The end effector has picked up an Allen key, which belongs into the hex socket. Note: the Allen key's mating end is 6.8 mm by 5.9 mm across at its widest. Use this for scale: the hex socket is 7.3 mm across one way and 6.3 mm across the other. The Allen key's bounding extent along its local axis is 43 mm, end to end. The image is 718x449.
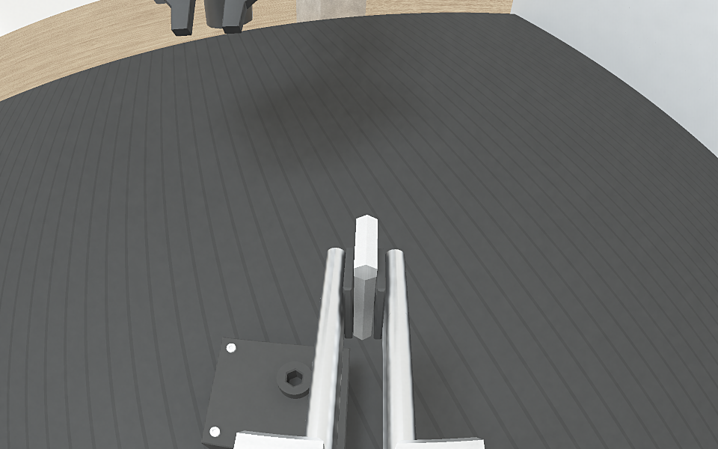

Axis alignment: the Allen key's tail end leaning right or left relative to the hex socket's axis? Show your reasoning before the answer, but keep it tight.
Lower end at (362, 331)
30 mm back along its center line: (364, 282)
If it were straight, that would be at (368, 281)
The difference has a component of 3.4 px left
At about 3.59 px/mm, that's 3.4 / 3.59 = 0.9 mm
Its tail end leans asin(0.9 / 30) = 2° that way, so its lower end points right
=> left
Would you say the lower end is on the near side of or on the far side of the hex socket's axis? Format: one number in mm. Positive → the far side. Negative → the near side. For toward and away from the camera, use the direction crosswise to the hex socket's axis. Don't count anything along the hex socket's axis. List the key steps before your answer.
Lower end at (362, 331), hex socket at (294, 377)
Gap along the axis ≈ 34.2 mm
Pushed straight in, it lands at (357, 369)
Its miss has a component of 4.9 px to the far side
Scale that way ≈ 2.24 px/mm
Offset = 4.9 / 2.24 = 2.2 mm
=> 2.2
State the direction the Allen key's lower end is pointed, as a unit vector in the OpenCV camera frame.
[-0.02, 0.68, 0.73]
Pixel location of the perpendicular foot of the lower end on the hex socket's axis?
(285, 341)
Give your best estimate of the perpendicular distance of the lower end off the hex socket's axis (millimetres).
26.2 mm
